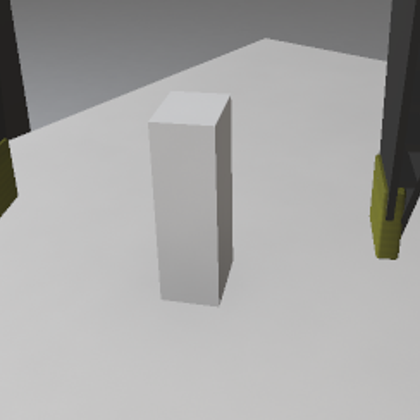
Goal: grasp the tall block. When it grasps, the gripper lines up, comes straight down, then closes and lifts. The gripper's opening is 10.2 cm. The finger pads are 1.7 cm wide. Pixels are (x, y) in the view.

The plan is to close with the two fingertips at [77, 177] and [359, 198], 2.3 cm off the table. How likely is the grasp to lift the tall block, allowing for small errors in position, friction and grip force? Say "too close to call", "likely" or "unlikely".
likely
